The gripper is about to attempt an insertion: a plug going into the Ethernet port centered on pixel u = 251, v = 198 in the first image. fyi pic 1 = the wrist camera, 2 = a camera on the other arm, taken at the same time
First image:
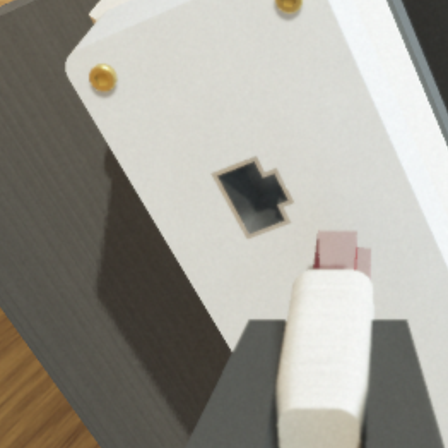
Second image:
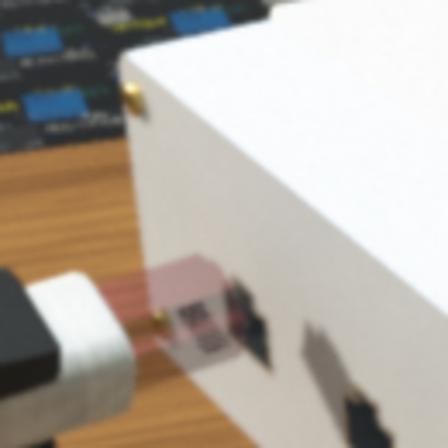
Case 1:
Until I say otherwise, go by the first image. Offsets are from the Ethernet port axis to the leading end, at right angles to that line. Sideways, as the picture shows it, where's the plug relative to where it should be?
Too far right

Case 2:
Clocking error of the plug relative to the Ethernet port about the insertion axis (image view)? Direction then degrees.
CW 23 deg

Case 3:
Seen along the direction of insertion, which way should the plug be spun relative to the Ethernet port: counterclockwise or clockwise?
It should be spun counterclockwise.

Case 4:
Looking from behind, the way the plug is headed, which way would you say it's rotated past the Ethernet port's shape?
Clockwise.

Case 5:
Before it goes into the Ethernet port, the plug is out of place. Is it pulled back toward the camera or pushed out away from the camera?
Pushed out

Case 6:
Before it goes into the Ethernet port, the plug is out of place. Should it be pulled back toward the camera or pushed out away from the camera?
Pulled back

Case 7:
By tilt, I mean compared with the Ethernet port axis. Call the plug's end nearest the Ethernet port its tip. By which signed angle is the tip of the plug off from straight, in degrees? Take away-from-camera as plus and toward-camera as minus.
-3°

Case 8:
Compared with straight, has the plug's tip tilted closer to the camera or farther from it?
Closer to the camera.

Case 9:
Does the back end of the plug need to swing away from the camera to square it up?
No
